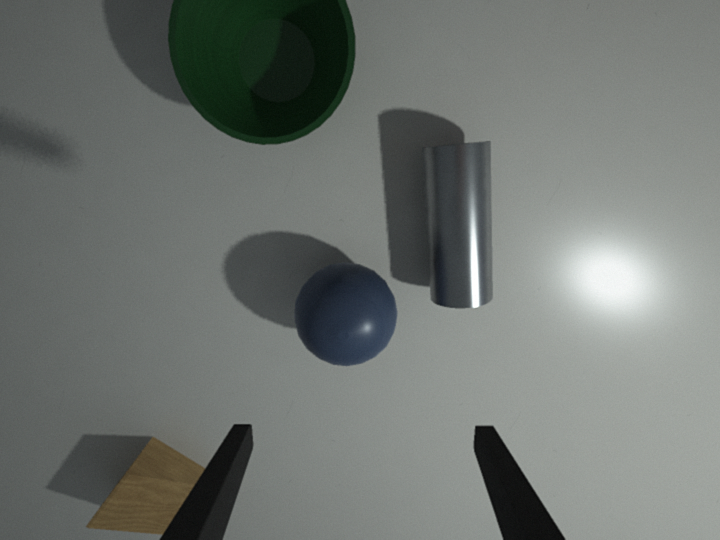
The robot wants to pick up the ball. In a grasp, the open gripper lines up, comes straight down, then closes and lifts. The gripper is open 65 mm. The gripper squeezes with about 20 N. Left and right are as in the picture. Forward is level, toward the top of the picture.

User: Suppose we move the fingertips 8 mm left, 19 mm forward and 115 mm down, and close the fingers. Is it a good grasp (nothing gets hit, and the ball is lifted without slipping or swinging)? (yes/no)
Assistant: no

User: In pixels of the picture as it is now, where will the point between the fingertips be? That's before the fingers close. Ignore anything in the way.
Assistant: [347, 267]

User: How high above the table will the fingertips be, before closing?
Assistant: 44 mm

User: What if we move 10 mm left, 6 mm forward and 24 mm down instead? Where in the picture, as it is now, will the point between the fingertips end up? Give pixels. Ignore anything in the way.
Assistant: [334, 374]

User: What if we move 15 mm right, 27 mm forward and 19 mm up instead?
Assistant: [428, 392]

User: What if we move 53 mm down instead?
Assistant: [363, 351]

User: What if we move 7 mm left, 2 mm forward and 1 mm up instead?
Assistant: [340, 431]

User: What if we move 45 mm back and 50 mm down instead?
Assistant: [363, 449]

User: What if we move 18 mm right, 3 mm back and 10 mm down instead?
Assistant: [420, 422]

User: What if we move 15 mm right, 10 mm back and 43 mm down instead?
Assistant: [401, 385]

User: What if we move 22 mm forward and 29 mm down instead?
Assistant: [363, 325]
